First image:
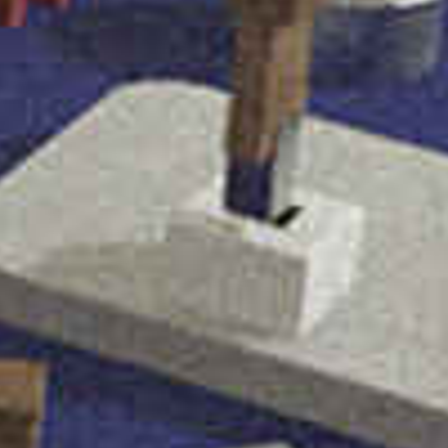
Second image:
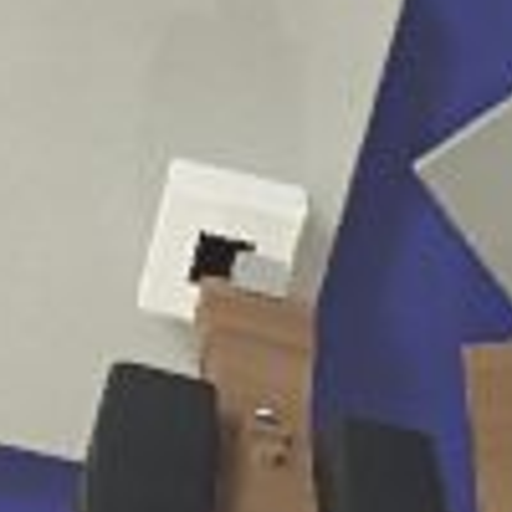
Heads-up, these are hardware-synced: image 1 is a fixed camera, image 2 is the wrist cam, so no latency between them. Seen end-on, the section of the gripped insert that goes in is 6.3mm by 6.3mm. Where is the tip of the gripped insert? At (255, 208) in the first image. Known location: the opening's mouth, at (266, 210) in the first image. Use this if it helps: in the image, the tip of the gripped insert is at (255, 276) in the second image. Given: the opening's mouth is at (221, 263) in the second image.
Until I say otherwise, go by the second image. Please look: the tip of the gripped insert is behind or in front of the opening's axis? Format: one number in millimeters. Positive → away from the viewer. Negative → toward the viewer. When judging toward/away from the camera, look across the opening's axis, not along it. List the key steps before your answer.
The second image: leading end at (255, 276), opening at (221, 263)
The first image: leading end at (255, 208), opening at (266, 210)
Let g be the gap along the axis, d the offset away from the second image's camera, and s the offset to the right in the second image
s ≈ 4.5 mm
In the second image it looks 1.5 mm out along the axis: 0.39 g + 0.92 d - 0.03 s = 1.5
In the first image it looks 0.1 mm out along the axis: 0.91 g + 0.05 d - 0.42 s = 0.1
Solving: g = 2.1 mm, d = 0.9 mm
Final answer: 0.9
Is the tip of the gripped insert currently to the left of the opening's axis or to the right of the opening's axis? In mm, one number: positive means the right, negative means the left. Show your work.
Leading end at (255, 276), opening at (221, 263)
Gap along the axis ≈ 2.1 mm
Pushed straight in, it lands at (255, 270)
Its miss has a component of 34.6 px to the right
Scale that way ≈ 7.77 px/mm
Offset = 34.6 / 7.77 = 4.5 mm
Final answer: 4.5
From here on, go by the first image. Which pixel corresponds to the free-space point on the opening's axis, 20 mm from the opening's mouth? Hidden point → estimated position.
(283, 55)
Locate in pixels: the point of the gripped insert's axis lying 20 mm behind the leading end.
(272, 51)
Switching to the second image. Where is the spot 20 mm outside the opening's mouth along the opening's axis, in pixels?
(217, 330)
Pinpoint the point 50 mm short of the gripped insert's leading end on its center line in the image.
(255, 481)
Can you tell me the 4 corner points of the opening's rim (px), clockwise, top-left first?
(200, 232), (255, 244), (241, 294), (187, 281)
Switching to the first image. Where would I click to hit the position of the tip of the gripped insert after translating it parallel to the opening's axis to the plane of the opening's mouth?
(253, 224)
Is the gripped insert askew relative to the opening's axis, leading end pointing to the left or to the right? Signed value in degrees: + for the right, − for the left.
0
